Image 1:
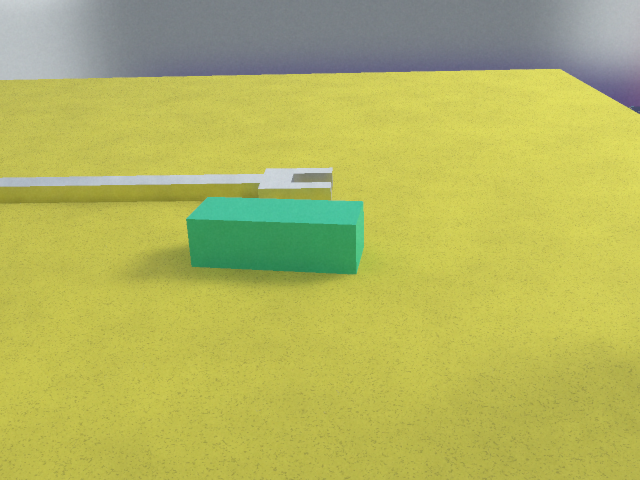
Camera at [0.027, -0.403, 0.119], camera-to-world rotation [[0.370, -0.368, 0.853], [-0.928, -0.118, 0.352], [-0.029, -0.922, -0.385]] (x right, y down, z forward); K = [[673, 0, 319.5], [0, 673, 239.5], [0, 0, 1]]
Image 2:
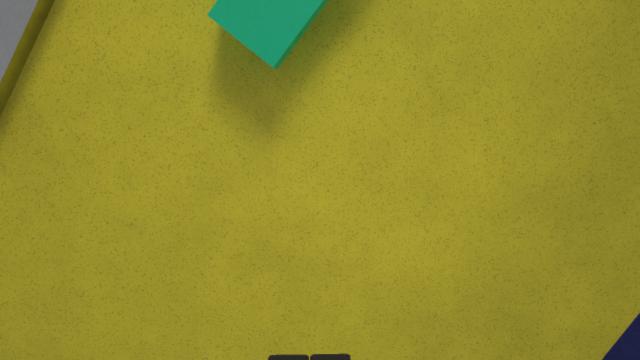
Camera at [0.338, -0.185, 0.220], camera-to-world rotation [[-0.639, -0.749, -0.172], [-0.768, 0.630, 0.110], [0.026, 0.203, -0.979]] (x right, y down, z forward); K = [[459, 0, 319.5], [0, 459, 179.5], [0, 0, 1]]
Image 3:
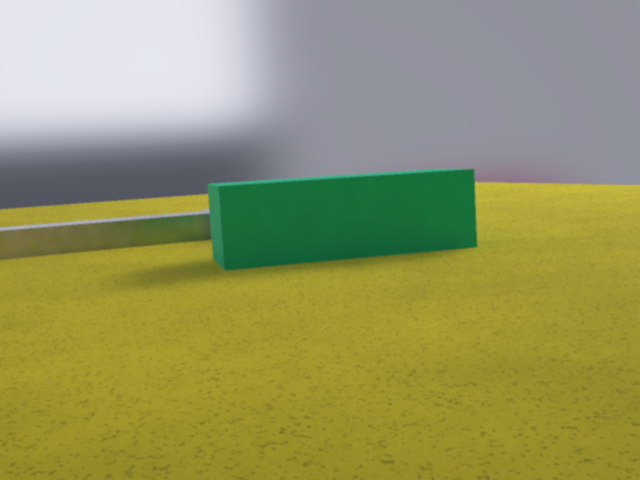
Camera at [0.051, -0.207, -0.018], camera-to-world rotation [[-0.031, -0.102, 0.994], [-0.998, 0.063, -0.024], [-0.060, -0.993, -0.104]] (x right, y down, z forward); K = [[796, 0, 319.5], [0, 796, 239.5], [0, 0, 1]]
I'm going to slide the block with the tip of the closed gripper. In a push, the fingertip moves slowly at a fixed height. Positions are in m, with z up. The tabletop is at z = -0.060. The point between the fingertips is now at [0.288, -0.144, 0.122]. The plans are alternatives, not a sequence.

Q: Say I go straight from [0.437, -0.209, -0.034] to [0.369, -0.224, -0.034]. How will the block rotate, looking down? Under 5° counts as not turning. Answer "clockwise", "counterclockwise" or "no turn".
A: counterclockwise

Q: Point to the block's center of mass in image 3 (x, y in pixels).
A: [339, 215]

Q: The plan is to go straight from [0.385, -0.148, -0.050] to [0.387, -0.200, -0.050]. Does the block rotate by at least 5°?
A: No

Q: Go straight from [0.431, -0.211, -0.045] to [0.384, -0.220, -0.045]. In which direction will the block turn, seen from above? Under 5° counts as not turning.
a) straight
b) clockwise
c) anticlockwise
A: c

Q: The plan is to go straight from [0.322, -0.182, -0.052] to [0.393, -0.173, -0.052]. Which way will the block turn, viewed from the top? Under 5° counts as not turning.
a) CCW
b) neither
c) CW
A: c

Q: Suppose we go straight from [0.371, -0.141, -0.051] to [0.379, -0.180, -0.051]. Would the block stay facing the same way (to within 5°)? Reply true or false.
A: true

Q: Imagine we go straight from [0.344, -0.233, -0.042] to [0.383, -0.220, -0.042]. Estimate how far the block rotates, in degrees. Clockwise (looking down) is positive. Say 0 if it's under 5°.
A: 21

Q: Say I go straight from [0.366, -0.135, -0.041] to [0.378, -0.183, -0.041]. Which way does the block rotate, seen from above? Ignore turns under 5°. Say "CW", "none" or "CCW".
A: none

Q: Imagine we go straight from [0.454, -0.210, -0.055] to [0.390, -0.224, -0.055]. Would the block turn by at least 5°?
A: No

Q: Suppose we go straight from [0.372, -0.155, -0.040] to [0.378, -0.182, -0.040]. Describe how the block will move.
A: It slides along with almost no turn.
